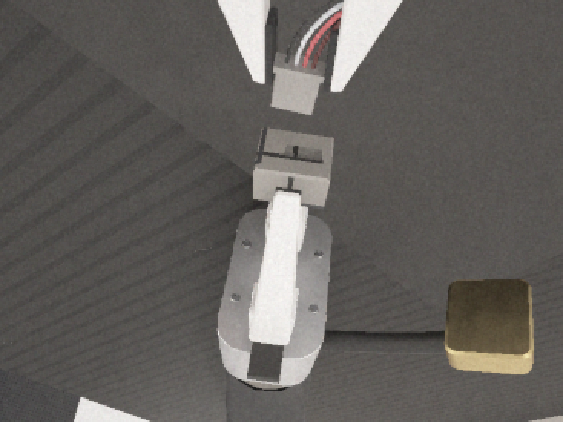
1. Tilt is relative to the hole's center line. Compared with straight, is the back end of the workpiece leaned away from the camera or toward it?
Toward the camera
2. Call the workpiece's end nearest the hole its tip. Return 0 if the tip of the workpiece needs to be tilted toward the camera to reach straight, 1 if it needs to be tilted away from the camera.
0
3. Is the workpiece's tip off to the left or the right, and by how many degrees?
The left, 4°
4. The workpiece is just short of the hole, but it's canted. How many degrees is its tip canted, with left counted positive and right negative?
+4°
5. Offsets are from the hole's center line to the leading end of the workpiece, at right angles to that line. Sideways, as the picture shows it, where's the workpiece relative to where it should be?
Too far left
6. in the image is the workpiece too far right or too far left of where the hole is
too far left
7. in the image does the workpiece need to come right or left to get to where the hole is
right
